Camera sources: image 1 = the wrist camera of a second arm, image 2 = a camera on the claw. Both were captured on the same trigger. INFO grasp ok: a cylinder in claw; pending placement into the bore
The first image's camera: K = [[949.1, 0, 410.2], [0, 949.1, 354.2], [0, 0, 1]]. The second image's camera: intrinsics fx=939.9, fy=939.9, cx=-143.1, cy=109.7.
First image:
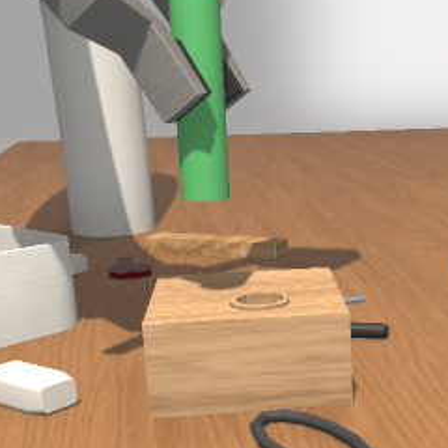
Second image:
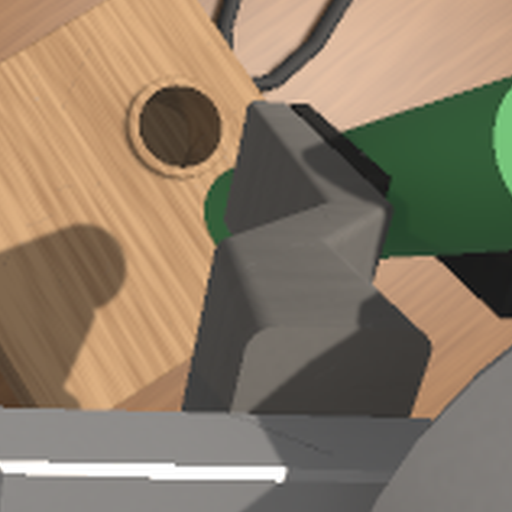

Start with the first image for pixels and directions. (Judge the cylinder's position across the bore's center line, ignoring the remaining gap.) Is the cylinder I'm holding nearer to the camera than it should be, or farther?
It's farther than it should be.
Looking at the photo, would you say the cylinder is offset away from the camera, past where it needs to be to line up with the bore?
Yes
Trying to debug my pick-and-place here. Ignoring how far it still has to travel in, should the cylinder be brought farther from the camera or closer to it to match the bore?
Closer
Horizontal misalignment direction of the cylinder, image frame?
left
